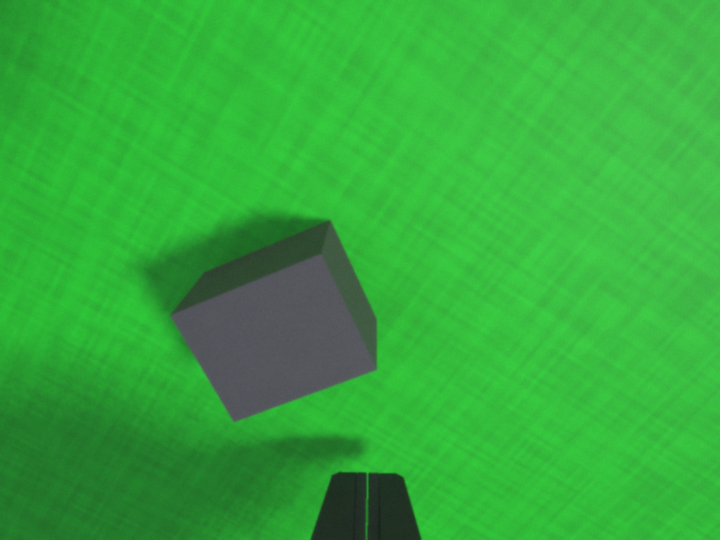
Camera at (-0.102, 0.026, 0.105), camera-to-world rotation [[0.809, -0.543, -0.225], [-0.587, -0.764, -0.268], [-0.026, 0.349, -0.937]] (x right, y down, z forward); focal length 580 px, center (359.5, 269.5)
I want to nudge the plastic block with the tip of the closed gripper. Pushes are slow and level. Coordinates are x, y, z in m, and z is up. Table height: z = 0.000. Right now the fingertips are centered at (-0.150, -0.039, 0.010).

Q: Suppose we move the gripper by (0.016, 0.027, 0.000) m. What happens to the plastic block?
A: It slides, and turns counterclockwise by about 15° (seen from above).

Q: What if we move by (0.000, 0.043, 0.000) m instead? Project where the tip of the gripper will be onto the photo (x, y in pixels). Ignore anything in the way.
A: (230, 322)
